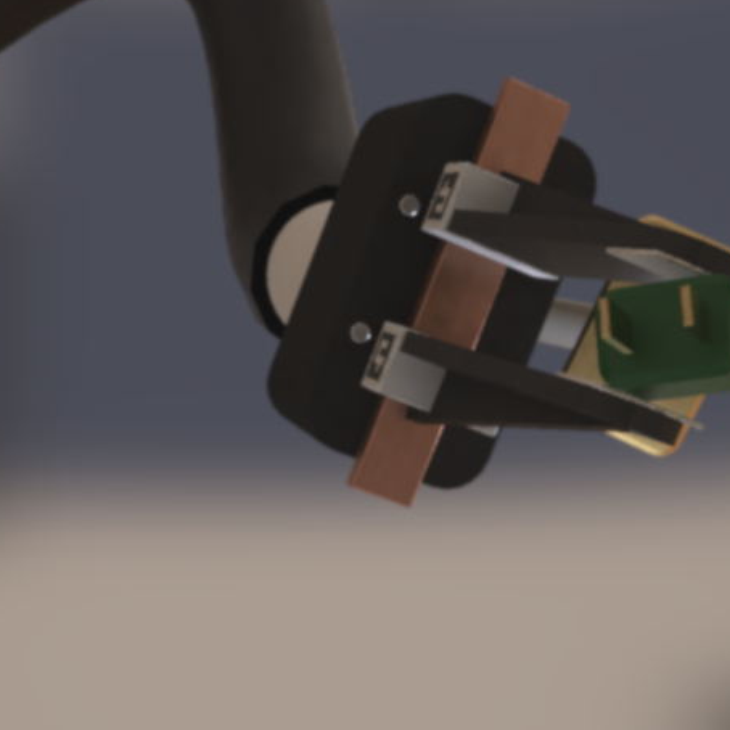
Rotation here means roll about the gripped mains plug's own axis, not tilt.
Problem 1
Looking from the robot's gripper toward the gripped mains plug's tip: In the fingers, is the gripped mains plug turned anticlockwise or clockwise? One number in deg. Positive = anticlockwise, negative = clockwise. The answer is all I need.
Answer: -27
